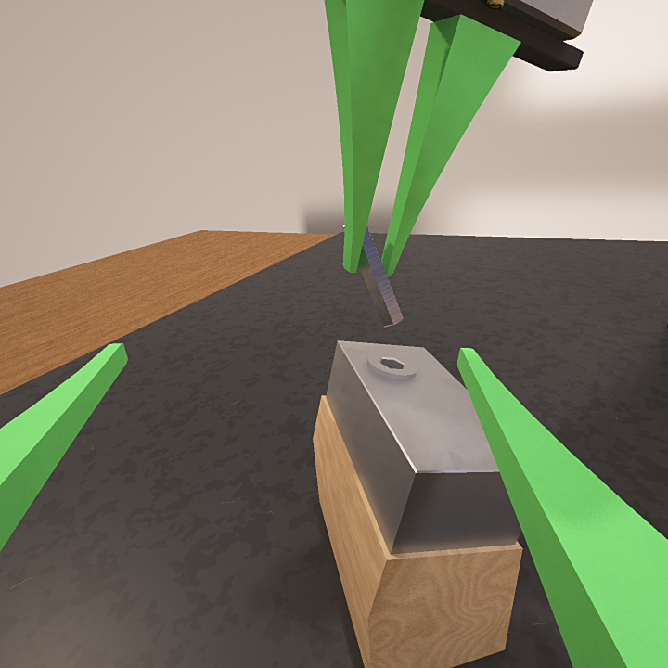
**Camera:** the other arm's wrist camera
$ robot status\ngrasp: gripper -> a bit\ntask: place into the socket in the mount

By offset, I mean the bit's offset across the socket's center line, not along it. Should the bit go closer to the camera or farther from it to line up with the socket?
Closer
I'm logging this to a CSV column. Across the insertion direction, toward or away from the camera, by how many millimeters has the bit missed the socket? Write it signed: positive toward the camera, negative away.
-2
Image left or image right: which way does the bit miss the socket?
Image left
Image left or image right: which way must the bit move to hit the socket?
Image right
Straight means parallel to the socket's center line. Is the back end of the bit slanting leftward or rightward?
It slants leftward.
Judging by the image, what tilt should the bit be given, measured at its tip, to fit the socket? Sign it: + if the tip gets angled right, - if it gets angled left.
-35°
